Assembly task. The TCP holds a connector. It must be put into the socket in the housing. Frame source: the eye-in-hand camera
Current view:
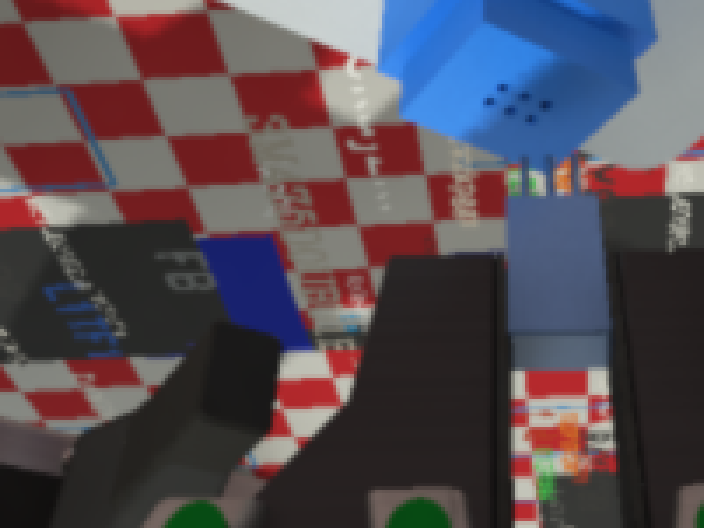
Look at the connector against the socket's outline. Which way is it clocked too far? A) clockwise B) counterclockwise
B
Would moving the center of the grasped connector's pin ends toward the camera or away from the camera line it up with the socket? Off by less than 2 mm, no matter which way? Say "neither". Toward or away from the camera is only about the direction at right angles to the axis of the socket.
Toward
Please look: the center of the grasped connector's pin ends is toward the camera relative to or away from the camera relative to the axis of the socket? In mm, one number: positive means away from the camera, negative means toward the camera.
6
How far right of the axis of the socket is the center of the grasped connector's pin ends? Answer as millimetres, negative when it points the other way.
3
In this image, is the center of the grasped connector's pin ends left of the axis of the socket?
No
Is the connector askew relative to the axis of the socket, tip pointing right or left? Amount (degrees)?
Right, 1°
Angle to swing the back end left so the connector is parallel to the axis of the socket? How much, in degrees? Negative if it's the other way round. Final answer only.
-1
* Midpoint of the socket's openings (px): (518, 104)
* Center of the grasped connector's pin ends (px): (549, 166)
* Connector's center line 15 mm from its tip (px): (557, 301)
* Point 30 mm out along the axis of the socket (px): (534, 411)
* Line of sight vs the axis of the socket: 50°
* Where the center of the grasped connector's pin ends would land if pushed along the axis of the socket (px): (547, 142)
